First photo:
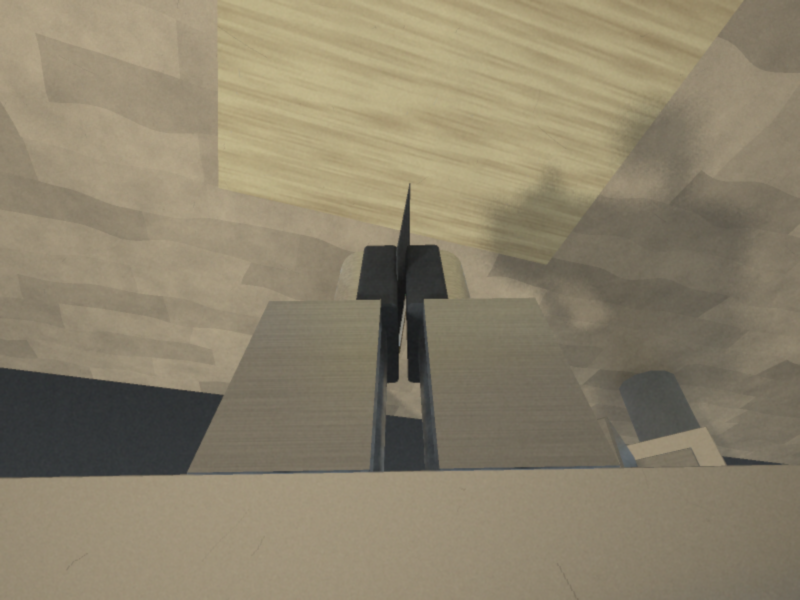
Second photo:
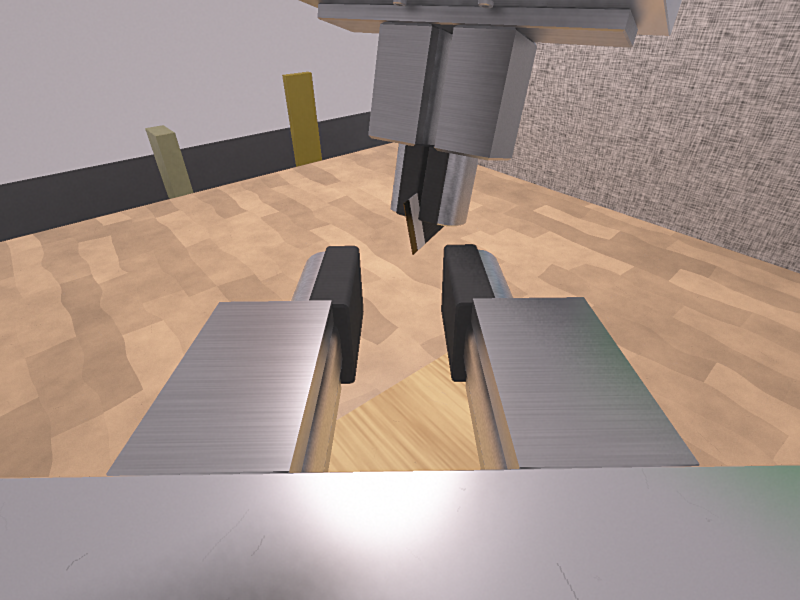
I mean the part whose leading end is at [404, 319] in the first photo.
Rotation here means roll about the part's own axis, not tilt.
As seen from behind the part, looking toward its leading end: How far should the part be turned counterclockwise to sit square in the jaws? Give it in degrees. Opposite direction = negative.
+8
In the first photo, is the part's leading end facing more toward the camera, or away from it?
Away
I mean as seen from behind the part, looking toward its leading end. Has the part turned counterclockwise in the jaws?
No
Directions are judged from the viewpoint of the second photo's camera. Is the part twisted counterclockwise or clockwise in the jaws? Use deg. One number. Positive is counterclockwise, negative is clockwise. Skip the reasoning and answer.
+8
